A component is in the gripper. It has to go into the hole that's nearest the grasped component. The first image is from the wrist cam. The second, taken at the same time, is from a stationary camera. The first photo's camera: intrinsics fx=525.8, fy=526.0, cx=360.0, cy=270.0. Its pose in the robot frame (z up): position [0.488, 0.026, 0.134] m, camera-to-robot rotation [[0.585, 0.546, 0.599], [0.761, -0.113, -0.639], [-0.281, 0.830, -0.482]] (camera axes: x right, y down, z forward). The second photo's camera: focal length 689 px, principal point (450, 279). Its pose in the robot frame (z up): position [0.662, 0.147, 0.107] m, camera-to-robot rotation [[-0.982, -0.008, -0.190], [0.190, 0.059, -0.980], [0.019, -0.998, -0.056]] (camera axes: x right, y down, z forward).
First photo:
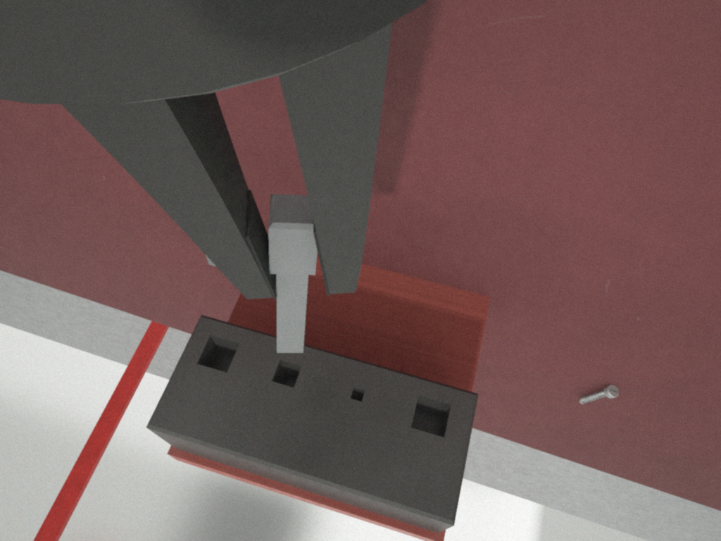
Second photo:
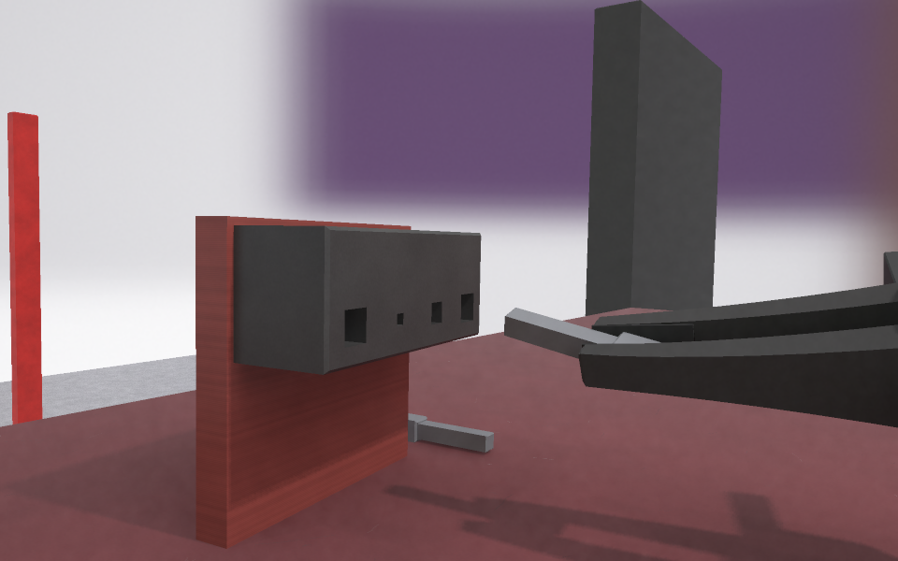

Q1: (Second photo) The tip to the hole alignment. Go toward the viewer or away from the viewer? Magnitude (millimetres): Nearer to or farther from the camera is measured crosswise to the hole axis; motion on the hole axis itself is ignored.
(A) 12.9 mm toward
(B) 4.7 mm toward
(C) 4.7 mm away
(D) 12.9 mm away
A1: C

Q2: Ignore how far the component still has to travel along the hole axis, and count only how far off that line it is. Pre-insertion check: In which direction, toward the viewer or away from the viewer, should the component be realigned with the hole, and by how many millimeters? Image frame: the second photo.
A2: Away from the viewer, 4.7 mm

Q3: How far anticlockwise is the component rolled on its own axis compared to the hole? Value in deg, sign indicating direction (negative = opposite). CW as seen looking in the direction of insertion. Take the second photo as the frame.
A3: 20

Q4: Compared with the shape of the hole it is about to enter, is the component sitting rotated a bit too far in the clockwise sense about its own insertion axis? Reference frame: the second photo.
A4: No

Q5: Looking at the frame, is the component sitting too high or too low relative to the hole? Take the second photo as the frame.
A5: Too low

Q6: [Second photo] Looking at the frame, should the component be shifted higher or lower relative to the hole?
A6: Higher

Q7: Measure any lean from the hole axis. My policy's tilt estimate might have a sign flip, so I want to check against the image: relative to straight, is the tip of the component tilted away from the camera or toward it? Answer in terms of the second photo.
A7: The tip is tilted away from the camera.

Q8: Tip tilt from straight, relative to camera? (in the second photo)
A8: 2° away from the camera.

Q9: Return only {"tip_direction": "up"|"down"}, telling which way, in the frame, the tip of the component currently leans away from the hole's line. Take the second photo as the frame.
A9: {"tip_direction": "up"}

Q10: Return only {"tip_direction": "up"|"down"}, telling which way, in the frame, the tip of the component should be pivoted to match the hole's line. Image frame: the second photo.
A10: {"tip_direction": "down"}
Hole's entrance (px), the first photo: (286, 373)
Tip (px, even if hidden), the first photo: (290, 342)
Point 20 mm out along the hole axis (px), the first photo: (280, 354)
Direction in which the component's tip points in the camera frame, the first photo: [-0.12, 0.64, 0.76]
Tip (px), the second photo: (509, 321)
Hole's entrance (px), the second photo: (436, 313)
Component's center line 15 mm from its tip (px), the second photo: (545, 331)
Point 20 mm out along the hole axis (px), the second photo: (481, 316)
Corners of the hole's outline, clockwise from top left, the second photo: (431, 302), (442, 301), (441, 322), (431, 324)
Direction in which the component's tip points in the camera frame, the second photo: [-0.84, -0.24, 0.49]
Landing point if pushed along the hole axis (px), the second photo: (431, 315)
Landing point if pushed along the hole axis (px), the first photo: (299, 376)

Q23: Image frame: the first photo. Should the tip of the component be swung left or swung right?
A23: It should be swung right.

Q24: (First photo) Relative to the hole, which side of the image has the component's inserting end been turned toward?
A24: Left
